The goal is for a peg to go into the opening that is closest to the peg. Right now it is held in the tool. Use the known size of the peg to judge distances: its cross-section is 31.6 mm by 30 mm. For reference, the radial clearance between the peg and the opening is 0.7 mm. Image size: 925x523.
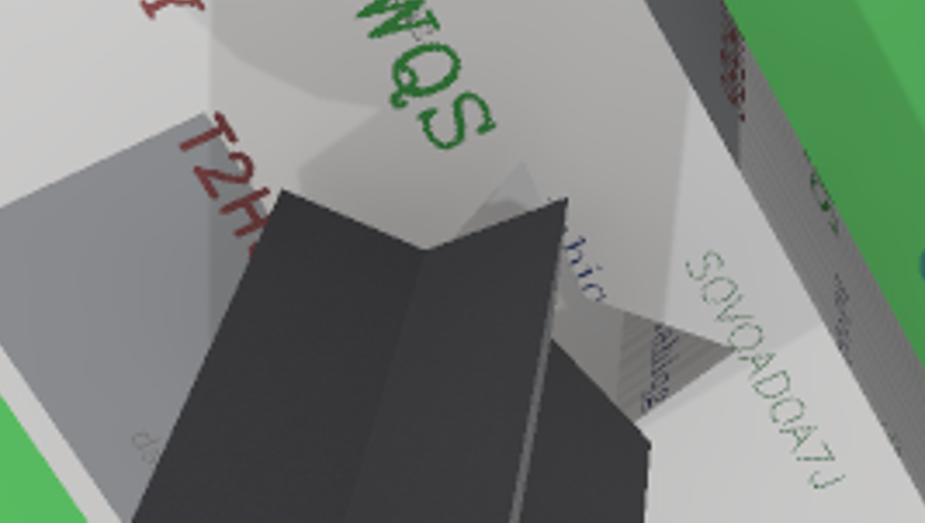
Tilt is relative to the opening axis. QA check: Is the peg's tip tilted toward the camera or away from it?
The tip is tilted 3° away from the camera.
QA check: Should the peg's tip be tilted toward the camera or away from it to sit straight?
The tip should be tilted 3° toward the camera.
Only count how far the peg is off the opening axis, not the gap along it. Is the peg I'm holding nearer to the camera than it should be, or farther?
It's nearer than it should be.
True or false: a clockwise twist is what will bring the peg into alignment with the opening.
False
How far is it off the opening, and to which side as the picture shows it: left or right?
4.5 mm to the left
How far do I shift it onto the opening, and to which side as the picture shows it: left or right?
4.5 mm to the right
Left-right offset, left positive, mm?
4.5 mm
